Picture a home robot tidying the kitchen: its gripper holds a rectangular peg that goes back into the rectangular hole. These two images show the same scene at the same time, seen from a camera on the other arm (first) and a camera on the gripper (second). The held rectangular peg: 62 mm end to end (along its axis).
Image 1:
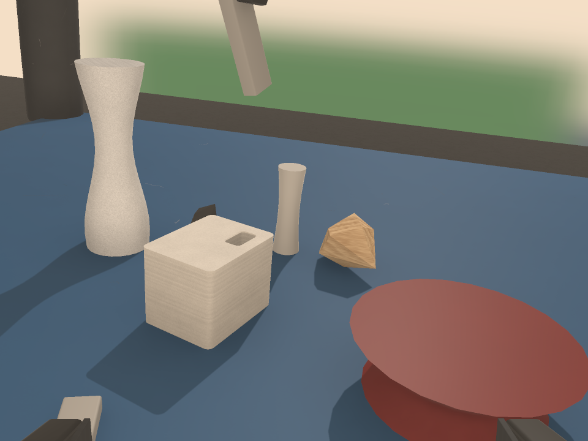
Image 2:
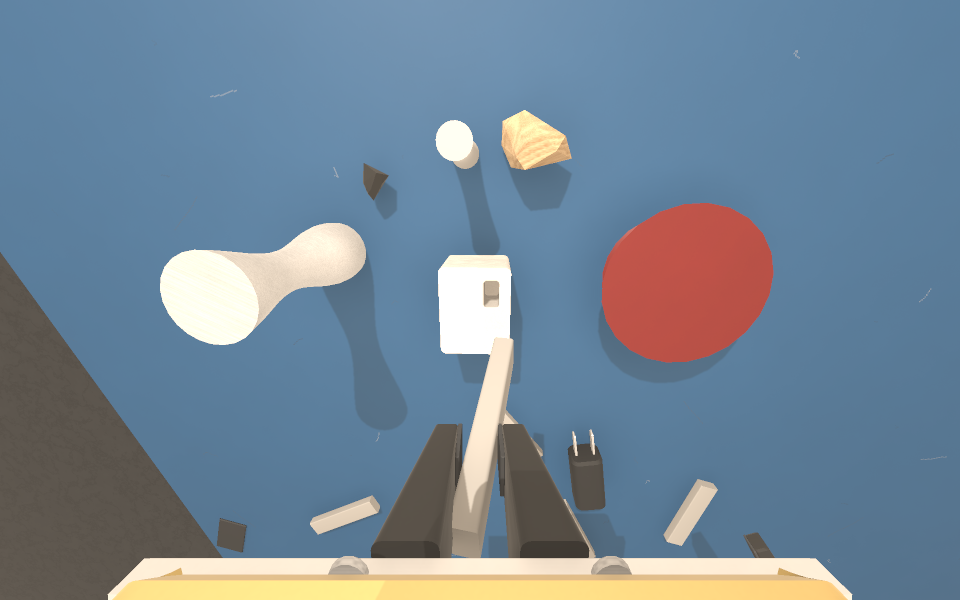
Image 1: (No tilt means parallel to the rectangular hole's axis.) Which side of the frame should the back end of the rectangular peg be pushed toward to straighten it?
Right
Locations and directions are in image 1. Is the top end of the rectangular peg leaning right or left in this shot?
Left.
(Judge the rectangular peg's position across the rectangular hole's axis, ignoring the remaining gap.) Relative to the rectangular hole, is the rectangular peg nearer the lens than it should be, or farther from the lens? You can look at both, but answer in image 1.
Nearer
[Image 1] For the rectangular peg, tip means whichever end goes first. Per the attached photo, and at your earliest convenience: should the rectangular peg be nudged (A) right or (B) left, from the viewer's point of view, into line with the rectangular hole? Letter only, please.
B
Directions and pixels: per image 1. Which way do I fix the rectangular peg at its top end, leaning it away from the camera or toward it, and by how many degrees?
Away from the camera, 9°
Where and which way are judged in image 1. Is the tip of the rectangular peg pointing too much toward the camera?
No
